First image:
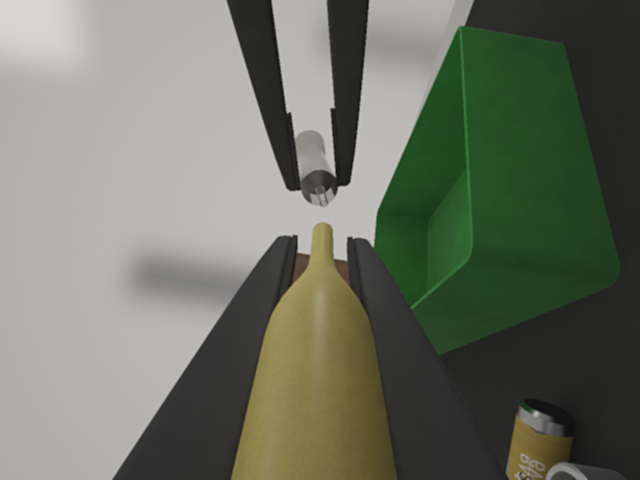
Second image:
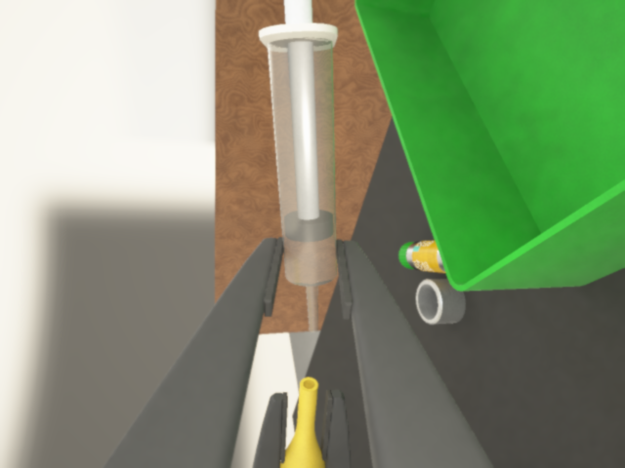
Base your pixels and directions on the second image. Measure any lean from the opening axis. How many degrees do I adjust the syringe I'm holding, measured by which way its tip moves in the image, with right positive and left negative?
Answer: -6°
